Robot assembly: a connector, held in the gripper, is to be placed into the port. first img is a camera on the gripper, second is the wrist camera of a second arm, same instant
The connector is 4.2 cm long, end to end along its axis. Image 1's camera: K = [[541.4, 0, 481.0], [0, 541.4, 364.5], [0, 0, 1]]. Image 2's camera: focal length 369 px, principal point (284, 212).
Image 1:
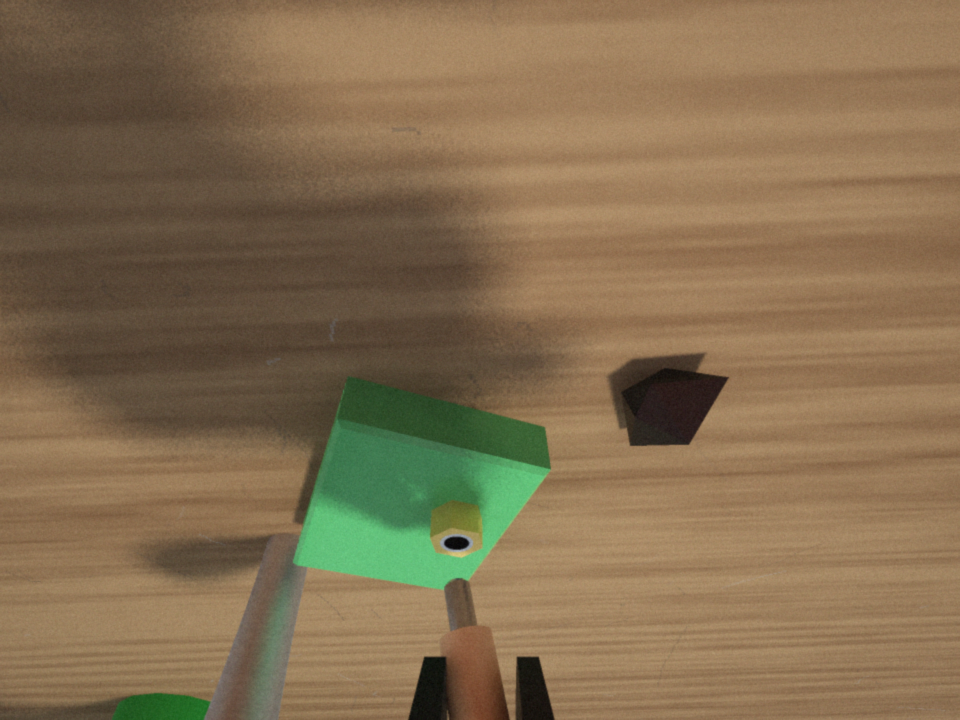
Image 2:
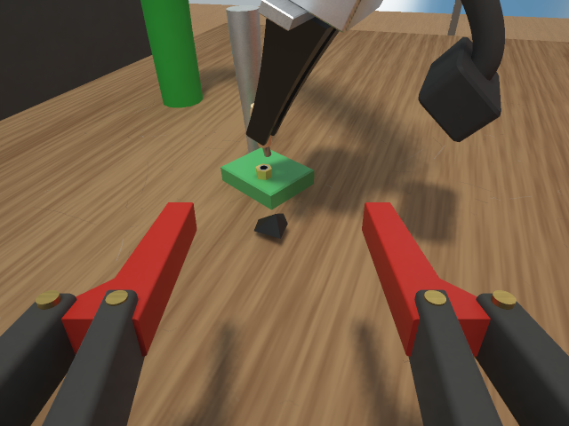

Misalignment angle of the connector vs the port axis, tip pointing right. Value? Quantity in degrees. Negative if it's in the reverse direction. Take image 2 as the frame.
+8.4
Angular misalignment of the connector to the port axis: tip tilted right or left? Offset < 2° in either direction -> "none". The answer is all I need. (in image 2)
right
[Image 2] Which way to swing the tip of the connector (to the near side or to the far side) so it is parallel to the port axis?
near side
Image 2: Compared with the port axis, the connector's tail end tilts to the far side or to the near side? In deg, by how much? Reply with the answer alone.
near side, 7.5°
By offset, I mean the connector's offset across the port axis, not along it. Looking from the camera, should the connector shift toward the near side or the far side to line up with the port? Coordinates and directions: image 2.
Far side
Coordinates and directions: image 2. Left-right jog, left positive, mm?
3.9 mm
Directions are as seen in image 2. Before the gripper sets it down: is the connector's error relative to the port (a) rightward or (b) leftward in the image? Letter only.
a
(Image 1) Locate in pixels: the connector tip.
(456, 582)
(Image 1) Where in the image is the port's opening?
(456, 543)
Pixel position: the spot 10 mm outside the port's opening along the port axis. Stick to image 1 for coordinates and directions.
(455, 584)
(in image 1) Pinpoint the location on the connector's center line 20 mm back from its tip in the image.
(474, 688)
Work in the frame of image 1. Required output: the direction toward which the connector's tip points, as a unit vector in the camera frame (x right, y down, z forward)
[-0.20, -0.69, 0.69]
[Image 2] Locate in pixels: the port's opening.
(263, 167)
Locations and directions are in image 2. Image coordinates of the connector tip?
(268, 155)
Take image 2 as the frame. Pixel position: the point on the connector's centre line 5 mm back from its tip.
(266, 150)
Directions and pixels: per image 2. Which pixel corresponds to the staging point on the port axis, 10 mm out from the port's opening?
(262, 156)
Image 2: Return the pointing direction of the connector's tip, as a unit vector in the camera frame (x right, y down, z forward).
[0.16, 0.68, 0.71]
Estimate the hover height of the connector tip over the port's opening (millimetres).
11.7 mm
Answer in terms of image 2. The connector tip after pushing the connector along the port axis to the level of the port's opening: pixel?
(268, 169)
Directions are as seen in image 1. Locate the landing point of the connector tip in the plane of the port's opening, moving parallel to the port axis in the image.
(457, 532)
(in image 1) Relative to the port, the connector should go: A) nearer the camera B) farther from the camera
B
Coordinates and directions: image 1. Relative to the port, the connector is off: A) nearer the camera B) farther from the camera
A
